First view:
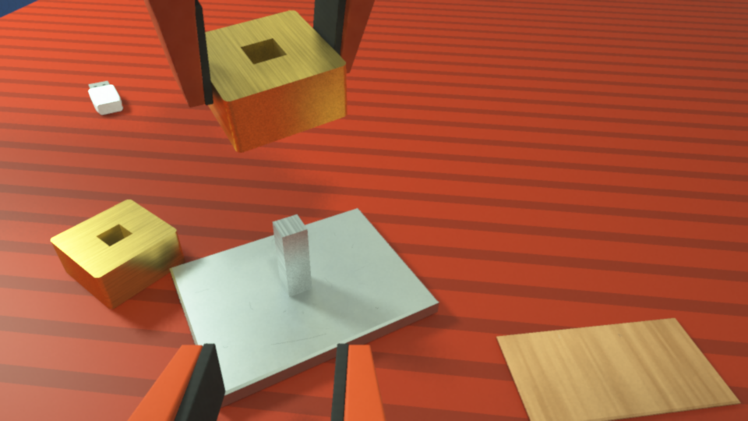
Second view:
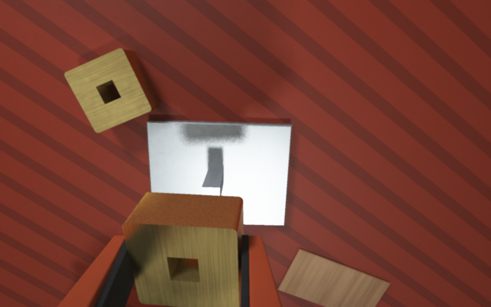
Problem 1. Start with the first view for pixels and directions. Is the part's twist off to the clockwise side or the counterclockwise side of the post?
counterclockwise
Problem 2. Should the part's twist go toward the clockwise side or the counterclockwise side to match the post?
clockwise
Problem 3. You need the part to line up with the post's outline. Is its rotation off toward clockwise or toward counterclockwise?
It's off toward counterclockwise.
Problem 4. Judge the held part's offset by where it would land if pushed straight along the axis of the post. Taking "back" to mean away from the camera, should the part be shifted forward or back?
forward
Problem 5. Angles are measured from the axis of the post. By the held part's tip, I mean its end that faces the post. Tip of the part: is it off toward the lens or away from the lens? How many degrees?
Away from the lens, 11°
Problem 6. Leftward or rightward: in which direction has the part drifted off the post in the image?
Leftward
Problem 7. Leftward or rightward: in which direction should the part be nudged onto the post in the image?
Rightward
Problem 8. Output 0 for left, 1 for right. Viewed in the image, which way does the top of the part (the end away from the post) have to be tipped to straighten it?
1
